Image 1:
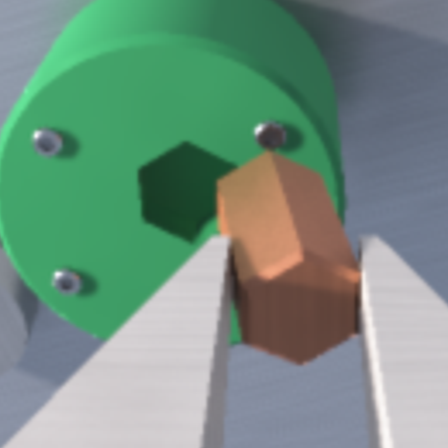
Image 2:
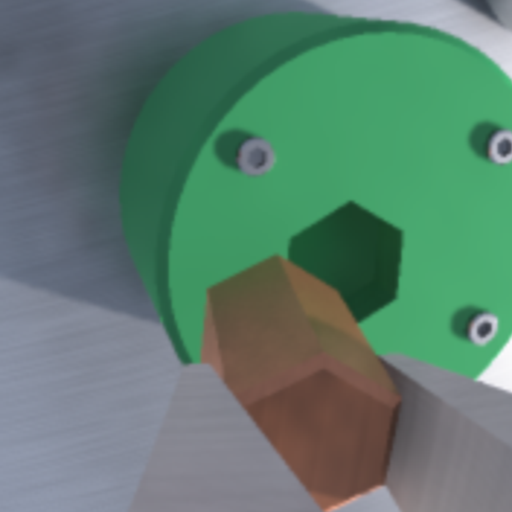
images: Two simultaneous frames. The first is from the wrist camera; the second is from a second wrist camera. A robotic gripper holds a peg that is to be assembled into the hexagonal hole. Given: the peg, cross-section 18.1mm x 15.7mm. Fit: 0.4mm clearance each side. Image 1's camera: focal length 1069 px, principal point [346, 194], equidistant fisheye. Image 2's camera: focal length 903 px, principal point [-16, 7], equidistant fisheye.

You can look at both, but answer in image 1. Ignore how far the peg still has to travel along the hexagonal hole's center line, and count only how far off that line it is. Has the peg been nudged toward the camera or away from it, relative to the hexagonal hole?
Toward it

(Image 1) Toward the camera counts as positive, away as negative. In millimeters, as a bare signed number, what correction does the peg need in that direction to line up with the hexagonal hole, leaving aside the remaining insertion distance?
-5.1
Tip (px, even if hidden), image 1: [268, 201]
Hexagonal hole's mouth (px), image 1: [189, 193]
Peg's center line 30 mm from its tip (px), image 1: [300, 304]
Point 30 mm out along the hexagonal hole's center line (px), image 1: [171, 290]
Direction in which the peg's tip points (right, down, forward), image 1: [-0.20, -0.44, 0.87]
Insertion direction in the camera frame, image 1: [-0.05, -0.45, 0.89]
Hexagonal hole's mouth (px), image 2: [344, 269]
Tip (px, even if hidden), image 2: [267, 322]
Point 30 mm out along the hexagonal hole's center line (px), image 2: [445, 355]
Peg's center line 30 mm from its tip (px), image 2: [307, 438]
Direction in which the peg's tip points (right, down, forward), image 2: [0.17, -0.02, 0.98]
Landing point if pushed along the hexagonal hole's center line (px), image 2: [248, 297]
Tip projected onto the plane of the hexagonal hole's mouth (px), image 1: [270, 175]

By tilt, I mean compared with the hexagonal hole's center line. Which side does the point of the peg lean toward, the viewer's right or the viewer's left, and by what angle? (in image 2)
The viewer's right, 9°

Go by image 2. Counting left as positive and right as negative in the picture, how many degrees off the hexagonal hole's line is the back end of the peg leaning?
9°

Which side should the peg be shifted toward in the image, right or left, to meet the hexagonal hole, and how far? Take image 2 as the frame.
Right, 13.3 mm
